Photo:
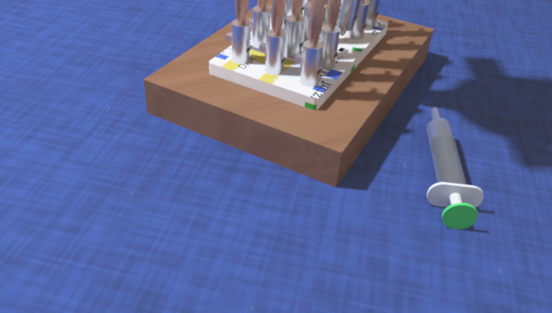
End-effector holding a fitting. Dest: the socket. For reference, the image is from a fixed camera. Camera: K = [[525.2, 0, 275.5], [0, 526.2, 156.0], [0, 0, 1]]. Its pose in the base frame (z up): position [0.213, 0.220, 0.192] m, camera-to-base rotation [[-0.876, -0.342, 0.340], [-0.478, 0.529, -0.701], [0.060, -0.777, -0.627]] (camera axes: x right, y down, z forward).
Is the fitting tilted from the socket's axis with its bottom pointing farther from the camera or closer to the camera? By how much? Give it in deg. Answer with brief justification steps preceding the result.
Bottom at (342, 34)
20 mm back along its center line: (350, 5)
If it were straight, that would be at (347, 4)
The difference has a component of 0.9 px closer to the camera
At about 0.64 px/mm, that's 0.9 / 0.64 = 1.4 mm
Its upper end leans asin(1.4 / 20) = 4° that way, so its bottom points farther from the camera
=> farther, 4°

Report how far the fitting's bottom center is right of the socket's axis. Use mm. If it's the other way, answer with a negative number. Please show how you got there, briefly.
Bottom at (342, 34), socket at (341, 49)
Gap along the axis ≈ 12.0 mm
Pushed straight in, it lands at (340, 50)
Its miss has a component of 1.0 px left
Scale that way ≈ 1.53 px/mm
Offset = 1.0 / 1.53 = 0.7 mm
=> -0.7

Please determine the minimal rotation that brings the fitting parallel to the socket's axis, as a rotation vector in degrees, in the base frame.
[2, 7, 0]

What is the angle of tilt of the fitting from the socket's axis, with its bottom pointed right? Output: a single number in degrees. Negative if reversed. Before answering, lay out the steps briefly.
Bottom at (342, 34)
20 mm back along its center line: (350, 5)
If it were straight, that would be at (347, 4)
The difference has a component of 3.2 px right
At about 1.63 px/mm, that's 3.2 / 1.63 = 2.0 mm
Its upper end leans asin(2.0 / 20) = 6° that way, so its bottom points left
=> -6

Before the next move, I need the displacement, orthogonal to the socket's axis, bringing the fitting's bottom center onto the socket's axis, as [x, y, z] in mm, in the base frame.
[0.0, -2.0, 0.0]

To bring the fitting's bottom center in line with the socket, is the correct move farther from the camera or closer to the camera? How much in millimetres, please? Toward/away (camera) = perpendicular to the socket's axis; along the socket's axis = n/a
farther, 1.9 mm

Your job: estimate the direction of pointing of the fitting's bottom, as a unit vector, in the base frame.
[0.12, -0.04, -0.99]

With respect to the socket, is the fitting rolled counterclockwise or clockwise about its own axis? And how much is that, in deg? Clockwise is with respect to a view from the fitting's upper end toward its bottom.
Hard to tell from this view: probably between 9° clockwise and 48° counterclockwise. I'd look again from closer, or from another side.

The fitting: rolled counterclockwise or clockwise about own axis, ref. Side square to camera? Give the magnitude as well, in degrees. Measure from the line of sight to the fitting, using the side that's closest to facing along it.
Unclear from this view: probably between 23° clockwise and 35° counterclockwise. I'd look again from closer, or from another side.
